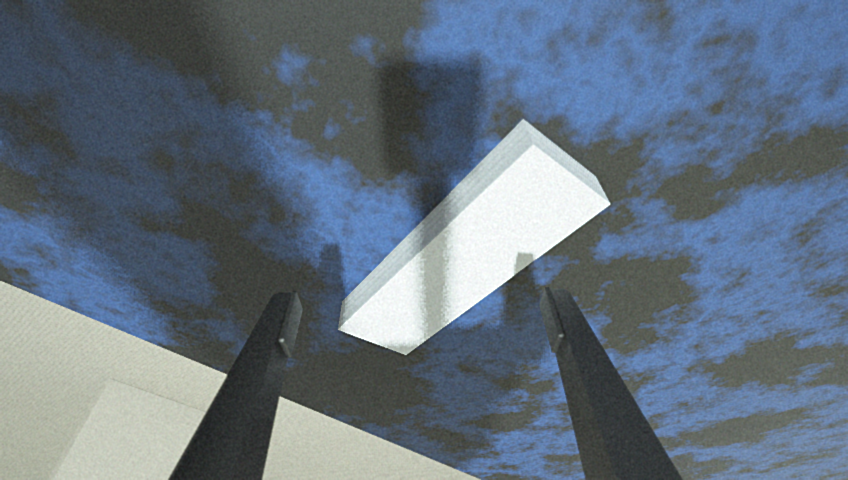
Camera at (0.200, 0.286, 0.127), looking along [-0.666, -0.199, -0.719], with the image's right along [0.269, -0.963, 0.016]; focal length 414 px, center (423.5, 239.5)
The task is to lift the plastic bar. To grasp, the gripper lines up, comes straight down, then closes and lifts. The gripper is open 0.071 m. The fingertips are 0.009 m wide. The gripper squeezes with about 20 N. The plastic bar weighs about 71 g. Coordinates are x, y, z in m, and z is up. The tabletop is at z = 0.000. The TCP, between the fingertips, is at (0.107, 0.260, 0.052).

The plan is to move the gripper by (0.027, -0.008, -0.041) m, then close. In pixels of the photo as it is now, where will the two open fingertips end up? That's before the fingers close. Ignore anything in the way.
(357, 154) and (574, 151)

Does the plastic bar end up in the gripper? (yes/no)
no

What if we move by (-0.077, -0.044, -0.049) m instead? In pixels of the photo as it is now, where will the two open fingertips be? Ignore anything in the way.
(393, 326) and (529, 324)

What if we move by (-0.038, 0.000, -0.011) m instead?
(298, 337) and (488, 334)

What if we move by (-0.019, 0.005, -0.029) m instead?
(298, 265) and (488, 263)

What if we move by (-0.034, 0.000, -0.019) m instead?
(303, 312) and (489, 309)

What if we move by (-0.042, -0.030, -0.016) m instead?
(376, 342) and (552, 339)
